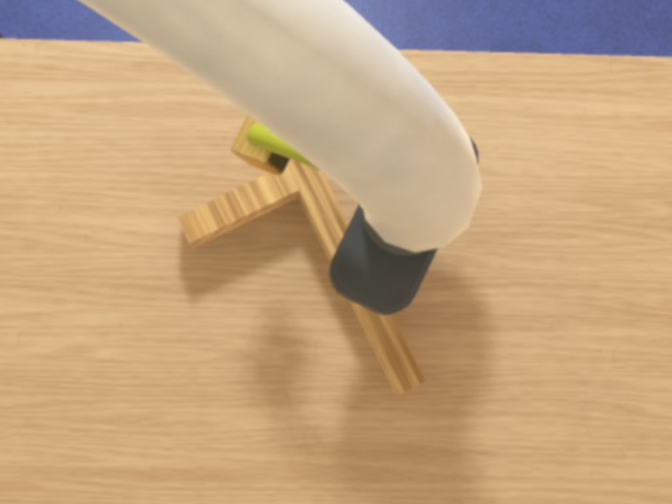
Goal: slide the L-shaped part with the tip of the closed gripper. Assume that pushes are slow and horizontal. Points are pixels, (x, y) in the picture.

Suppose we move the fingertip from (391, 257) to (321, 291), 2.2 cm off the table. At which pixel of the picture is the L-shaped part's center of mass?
(316, 251)

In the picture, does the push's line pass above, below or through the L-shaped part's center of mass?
Below it

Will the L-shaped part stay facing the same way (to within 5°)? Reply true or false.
false
